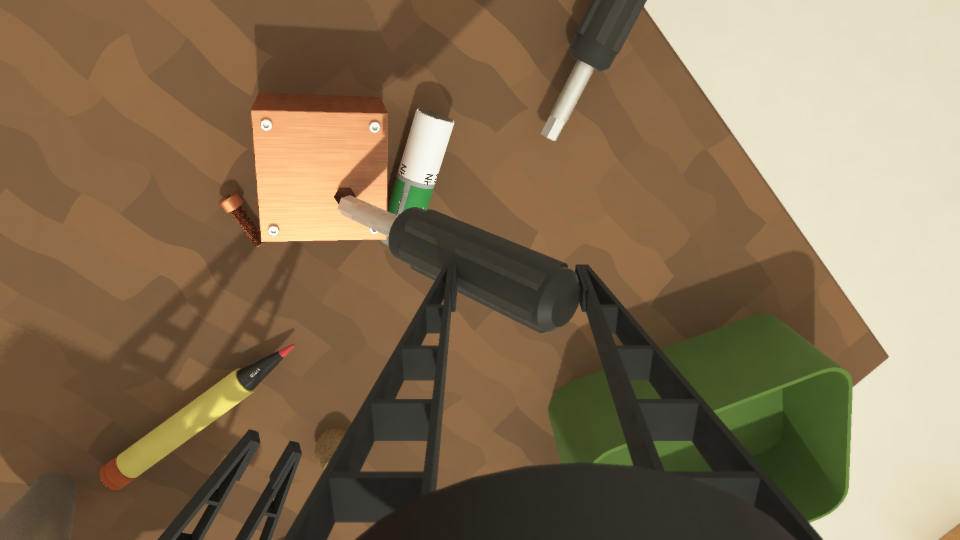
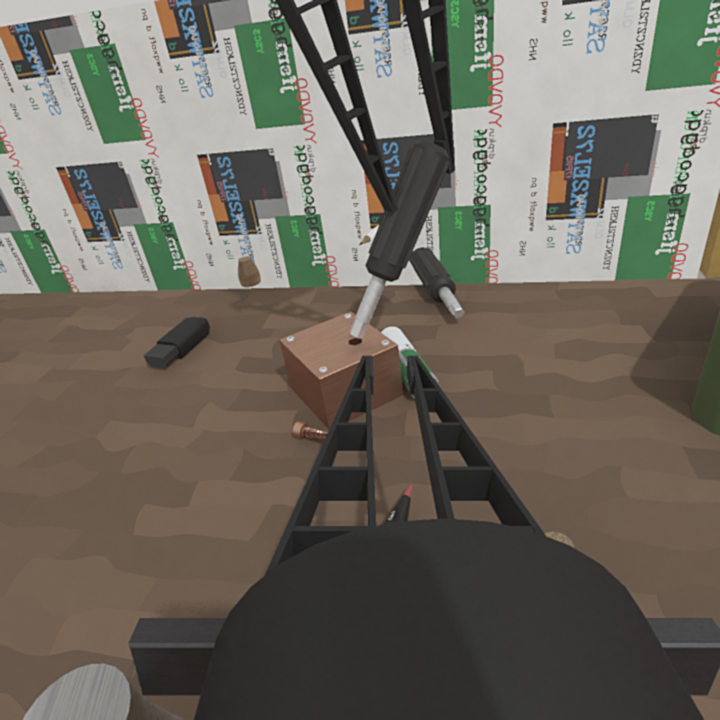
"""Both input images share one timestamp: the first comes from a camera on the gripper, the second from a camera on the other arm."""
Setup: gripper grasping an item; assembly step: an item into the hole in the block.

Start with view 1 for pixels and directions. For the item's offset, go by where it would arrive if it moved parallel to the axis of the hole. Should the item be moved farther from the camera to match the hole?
No

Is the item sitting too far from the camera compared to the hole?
Yes

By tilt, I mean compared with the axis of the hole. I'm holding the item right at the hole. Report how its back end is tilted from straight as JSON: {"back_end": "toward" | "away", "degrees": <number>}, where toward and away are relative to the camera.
{"back_end": "away", "degrees": 4}

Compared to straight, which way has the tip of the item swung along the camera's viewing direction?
Toward the camera

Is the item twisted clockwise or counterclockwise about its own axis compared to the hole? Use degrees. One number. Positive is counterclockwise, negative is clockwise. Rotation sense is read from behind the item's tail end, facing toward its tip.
+4

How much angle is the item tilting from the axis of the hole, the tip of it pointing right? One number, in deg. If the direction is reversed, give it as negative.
-34

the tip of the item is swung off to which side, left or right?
left

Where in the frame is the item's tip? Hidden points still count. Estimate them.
x=345, y=204

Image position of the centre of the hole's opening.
x=345, y=196

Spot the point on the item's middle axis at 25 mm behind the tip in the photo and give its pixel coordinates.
x=383, y=222

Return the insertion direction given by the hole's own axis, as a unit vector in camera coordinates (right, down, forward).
[-0.23, -0.42, 0.88]

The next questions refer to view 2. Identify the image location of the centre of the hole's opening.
x=355, y=341

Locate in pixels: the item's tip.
x=355, y=336

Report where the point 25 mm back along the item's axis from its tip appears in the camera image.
x=371, y=297

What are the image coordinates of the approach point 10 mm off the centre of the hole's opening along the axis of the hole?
x=353, y=327

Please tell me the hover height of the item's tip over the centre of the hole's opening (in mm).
5

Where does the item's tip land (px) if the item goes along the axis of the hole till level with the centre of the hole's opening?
x=356, y=342

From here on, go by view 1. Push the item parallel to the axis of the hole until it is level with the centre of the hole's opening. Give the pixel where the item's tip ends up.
x=345, y=201

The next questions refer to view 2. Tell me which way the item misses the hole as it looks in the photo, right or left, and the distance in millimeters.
Right, 1 millimeter
